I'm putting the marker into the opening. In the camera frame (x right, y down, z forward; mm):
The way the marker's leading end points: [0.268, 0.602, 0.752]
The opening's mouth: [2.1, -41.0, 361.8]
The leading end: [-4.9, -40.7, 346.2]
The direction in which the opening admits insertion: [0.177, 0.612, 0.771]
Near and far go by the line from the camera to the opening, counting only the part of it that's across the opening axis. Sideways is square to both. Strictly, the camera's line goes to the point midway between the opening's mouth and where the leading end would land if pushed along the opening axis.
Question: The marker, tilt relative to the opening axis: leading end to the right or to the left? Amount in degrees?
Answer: Right, 5 deg

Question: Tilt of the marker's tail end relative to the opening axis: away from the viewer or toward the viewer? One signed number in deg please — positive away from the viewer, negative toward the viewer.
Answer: 1

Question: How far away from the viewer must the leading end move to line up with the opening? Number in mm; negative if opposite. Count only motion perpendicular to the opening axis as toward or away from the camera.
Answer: 9.0

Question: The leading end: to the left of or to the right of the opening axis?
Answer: Left
